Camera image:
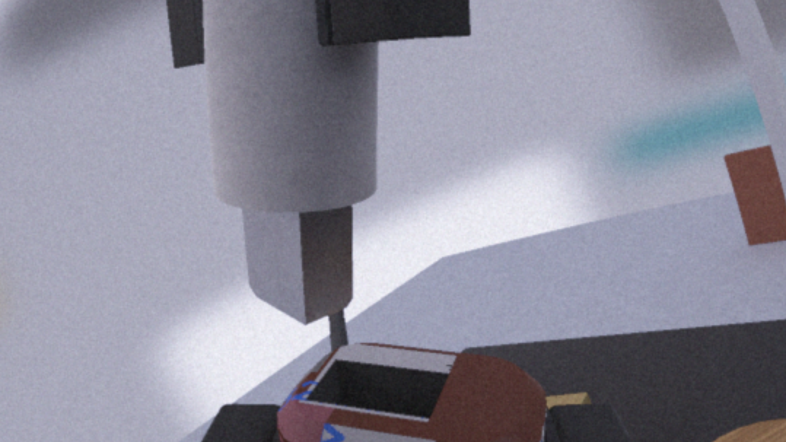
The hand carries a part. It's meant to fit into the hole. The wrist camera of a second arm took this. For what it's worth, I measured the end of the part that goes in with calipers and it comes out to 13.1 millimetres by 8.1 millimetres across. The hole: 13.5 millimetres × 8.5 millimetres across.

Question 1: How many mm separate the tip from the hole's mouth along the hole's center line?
0.6 mm

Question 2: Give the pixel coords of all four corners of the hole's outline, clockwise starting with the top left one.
[335, 359], [449, 373], [429, 419], [304, 400]

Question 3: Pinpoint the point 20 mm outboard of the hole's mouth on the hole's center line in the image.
[365, 202]

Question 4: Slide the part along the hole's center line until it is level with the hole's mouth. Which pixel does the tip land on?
[301, 306]

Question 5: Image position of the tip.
[300, 302]

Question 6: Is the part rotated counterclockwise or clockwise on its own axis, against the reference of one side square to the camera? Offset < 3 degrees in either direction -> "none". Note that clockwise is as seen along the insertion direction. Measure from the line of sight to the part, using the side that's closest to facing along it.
Counterclockwise

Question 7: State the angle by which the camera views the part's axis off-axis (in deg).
63

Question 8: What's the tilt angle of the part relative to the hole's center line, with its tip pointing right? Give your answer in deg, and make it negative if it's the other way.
-3

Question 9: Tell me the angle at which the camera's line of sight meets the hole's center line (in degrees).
57

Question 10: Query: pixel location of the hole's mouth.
[378, 386]

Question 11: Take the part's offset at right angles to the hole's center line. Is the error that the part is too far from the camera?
Yes

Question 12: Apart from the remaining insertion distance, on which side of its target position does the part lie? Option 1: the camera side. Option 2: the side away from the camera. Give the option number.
2

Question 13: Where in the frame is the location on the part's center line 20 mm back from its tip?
[292, 159]

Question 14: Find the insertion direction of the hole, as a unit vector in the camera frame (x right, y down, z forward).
[0.02, 0.86, 0.50]

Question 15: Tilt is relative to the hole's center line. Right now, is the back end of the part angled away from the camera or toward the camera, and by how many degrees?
Toward the camera, 2 degrees

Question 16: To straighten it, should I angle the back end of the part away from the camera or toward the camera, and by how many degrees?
Away from the camera, 2 degrees

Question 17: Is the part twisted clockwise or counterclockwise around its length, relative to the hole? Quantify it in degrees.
27 degrees clockwise

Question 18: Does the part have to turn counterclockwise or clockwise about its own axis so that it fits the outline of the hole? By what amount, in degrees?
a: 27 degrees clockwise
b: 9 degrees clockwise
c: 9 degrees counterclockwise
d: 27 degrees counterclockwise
d

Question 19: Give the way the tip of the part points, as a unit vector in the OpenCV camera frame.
[-0.04, 0.85, 0.52]
